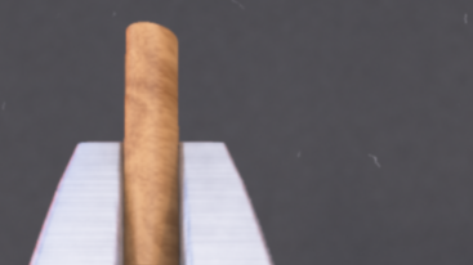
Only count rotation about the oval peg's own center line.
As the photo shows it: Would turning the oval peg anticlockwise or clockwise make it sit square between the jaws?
Clockwise
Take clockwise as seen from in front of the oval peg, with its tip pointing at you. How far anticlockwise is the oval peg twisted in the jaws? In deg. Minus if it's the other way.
-25
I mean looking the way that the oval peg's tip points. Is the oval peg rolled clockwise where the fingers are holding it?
No
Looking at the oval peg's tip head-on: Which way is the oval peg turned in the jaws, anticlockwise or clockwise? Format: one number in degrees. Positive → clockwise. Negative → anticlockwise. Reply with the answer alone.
25
